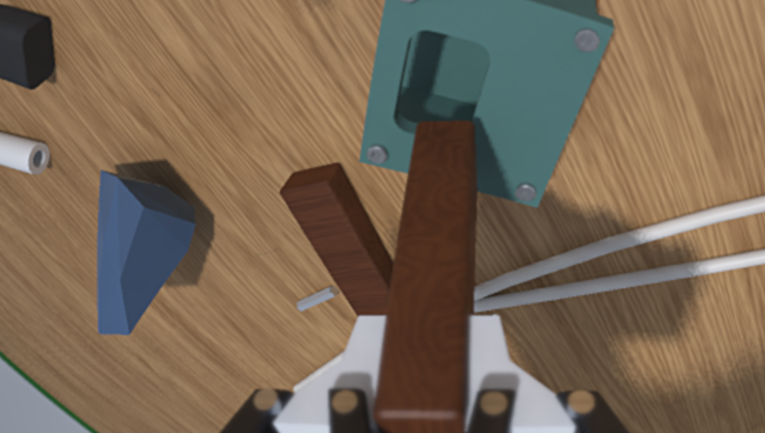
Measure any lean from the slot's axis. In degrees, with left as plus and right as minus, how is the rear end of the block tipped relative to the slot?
-6°
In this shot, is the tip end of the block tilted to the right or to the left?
It's tilted to the left.
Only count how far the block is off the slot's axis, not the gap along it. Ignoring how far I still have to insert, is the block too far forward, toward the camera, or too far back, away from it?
It's too far back.
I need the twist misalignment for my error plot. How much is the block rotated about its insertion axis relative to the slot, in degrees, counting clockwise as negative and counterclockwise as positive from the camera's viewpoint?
15°
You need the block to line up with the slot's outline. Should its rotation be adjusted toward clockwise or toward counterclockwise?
It should be adjusted toward clockwise.
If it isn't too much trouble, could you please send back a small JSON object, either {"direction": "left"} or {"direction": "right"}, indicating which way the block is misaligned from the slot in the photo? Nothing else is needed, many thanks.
{"direction": "right"}
